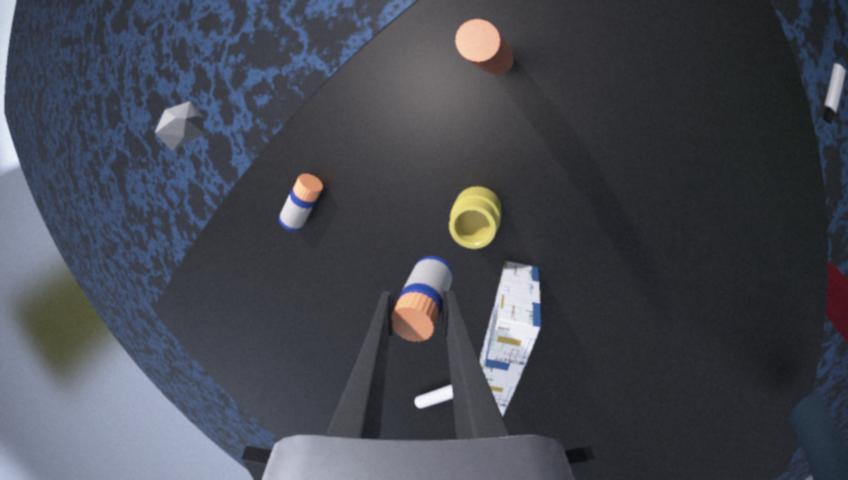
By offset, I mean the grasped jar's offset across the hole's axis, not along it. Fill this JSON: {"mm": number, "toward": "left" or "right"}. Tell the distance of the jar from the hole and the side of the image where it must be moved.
{"mm": 12.9, "toward": "right"}

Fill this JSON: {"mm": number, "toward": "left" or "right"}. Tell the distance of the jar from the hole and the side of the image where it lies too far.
{"mm": 12.9, "toward": "left"}

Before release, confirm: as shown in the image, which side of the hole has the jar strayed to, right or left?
Left

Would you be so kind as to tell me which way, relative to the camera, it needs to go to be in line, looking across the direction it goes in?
Toward the camera
